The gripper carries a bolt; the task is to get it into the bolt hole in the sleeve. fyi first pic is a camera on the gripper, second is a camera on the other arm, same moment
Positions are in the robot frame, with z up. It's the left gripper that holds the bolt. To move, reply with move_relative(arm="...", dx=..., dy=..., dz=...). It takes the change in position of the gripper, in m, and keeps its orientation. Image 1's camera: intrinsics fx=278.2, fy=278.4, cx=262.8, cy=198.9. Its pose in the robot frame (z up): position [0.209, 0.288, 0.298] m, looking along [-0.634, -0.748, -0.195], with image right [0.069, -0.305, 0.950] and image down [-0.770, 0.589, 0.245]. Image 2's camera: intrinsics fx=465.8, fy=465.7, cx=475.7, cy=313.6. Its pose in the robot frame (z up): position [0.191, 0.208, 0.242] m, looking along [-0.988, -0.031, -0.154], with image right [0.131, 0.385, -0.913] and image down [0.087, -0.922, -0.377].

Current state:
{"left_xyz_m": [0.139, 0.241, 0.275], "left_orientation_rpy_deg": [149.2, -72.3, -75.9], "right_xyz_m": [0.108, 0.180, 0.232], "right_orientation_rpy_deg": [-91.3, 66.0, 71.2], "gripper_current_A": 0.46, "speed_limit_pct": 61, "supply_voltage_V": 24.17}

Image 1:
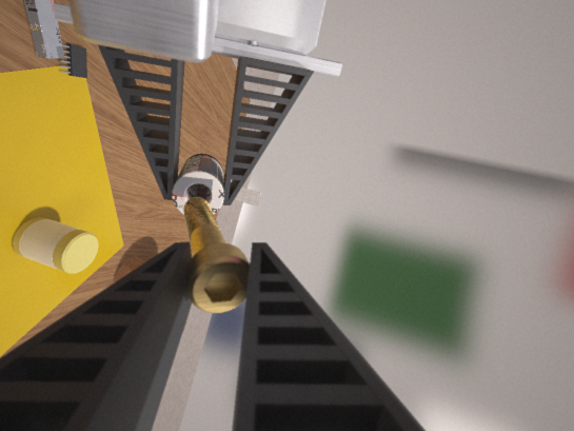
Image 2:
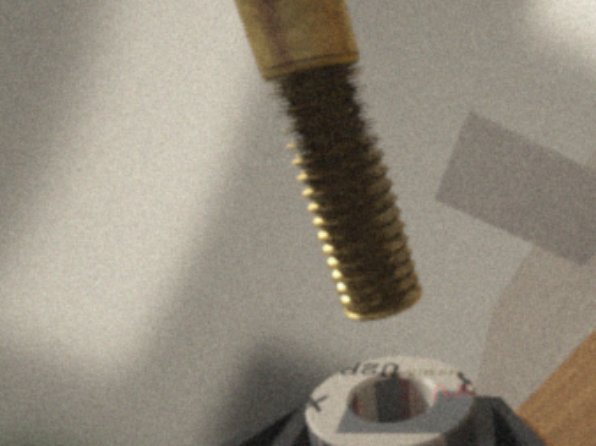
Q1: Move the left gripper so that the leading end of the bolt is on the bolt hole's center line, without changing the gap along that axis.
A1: move_relative(arm="left", dx=0.000, dy=0.000, dz=0.000)
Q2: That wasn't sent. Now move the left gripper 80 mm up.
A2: move_relative(arm="left", dx=0.000, dy=0.000, dz=0.080)
